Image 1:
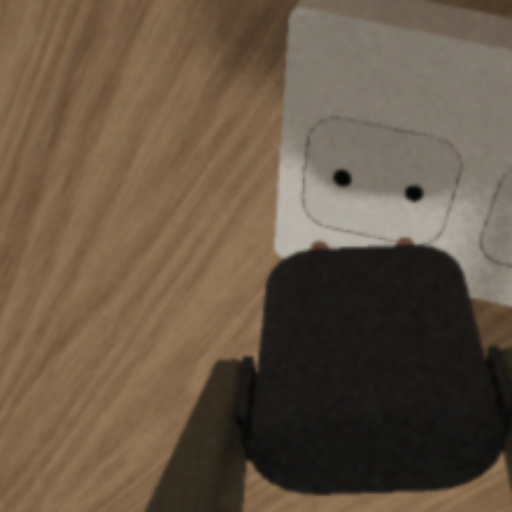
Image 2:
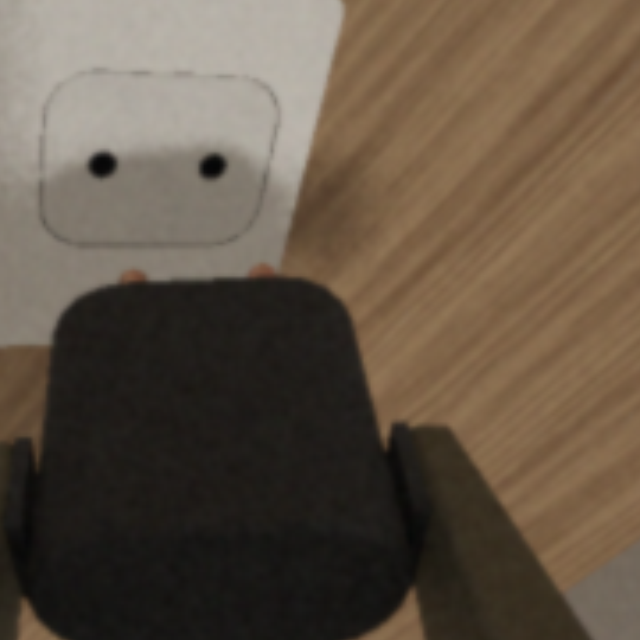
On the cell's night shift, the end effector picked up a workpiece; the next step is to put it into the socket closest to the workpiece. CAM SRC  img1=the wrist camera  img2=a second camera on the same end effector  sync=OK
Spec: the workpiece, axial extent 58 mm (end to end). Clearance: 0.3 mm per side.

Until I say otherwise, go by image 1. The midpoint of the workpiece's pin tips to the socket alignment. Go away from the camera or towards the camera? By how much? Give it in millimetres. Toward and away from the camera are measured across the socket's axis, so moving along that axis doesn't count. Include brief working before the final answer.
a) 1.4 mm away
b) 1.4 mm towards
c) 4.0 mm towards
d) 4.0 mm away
Image 1: tip at (361, 245), socket at (378, 185)
Image 2: tip at (197, 276), socket at (158, 165)
Let g be the gap along the axis, d the offset away from image 1's camera, and s the offset to the right in image 1
s ≈ -0.2 mm
In image 1 it looks 13.4 mm out along the axis: 0.49 g + 0.87 d = 13.4
In image 2 it looks 16.7 mm out along the axis: 0.52 g - 0.74 d - 0.42 s = 16.7
Solving: g = 29.9 mm, d = -1.4 mm
=> a
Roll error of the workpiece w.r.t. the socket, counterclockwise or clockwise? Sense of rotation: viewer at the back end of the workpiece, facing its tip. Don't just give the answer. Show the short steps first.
Across its tip, its midline runs from (310, 247) to (413, 243)
Matched to the socket, that would run from (310, 240) to (412, 250)
So it's rolled about 10° counterclockwise
=> counterclockwise
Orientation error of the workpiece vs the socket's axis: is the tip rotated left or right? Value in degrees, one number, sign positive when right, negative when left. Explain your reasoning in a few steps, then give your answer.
Tip at (361, 245)
50 mm back along its center line: (373, 417)
If it were straight, that would be at (319, 411)
The difference has a component of 54.2 px right
At about 5.89 px/mm, that's 54.2 / 5.89 = 9.2 mm
Its back end leans asin(9.2 / 50) = 11° that way, so its tip points left
=> -11
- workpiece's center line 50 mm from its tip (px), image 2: (215, 538)
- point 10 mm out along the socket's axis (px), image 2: (170, 197)
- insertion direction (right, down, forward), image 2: [-0.20, -0.72, 0.67]
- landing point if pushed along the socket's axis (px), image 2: (158, 173)
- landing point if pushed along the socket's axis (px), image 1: (378, 180)
